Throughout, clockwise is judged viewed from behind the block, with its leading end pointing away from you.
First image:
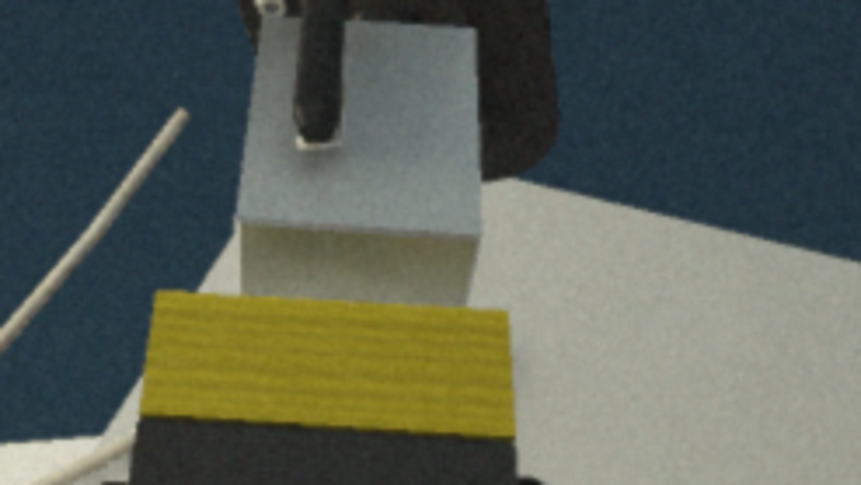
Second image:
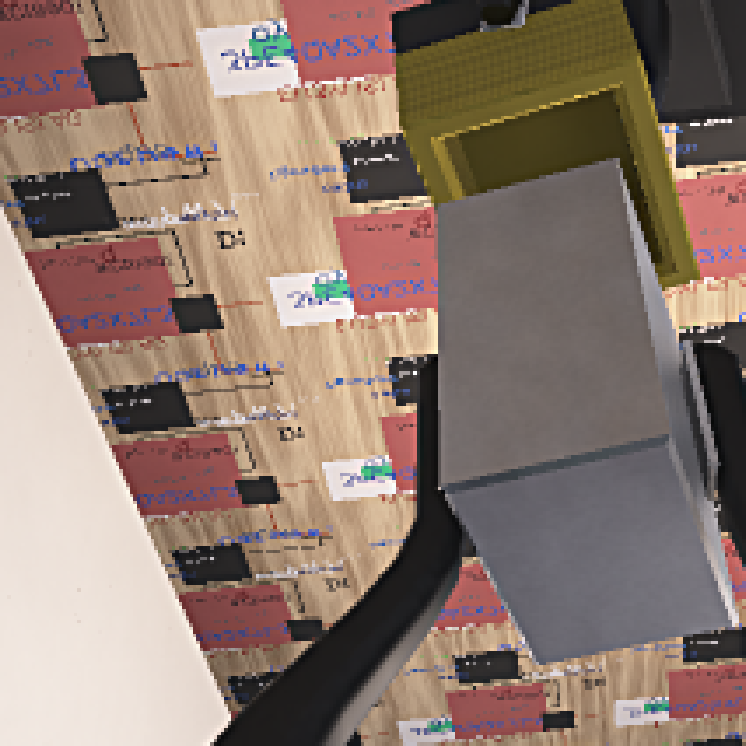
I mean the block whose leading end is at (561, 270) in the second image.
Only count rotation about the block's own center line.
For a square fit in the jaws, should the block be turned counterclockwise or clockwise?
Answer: clockwise

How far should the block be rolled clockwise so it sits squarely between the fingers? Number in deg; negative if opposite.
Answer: 16

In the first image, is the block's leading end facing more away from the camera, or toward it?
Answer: toward
